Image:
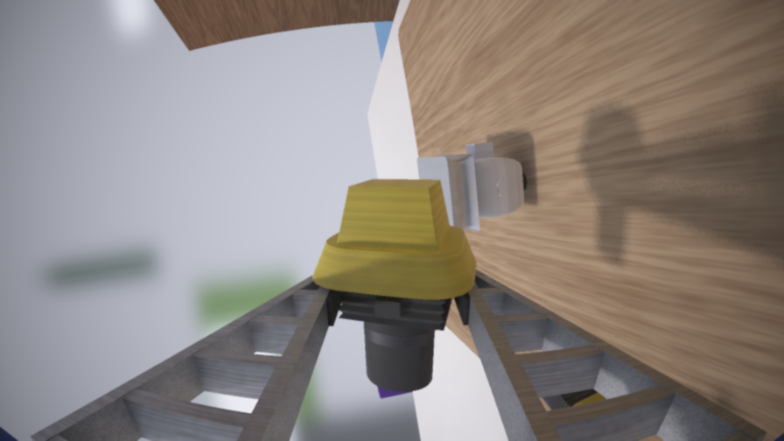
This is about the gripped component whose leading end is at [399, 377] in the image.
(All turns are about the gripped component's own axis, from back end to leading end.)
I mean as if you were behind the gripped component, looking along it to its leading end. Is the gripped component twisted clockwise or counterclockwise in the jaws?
Clockwise
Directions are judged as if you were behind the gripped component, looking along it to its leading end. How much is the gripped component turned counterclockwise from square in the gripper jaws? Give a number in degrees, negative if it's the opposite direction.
-15
